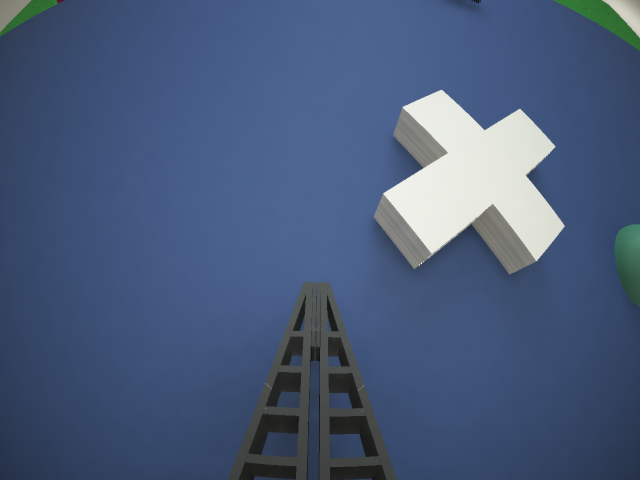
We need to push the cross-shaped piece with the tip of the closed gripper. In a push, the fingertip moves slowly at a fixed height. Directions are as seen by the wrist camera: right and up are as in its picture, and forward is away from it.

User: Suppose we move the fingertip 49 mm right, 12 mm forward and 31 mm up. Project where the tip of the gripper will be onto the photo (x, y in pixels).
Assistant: (434, 209)

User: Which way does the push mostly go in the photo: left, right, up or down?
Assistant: right

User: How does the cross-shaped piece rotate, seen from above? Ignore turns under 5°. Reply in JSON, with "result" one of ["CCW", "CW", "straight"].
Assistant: {"result": "straight"}
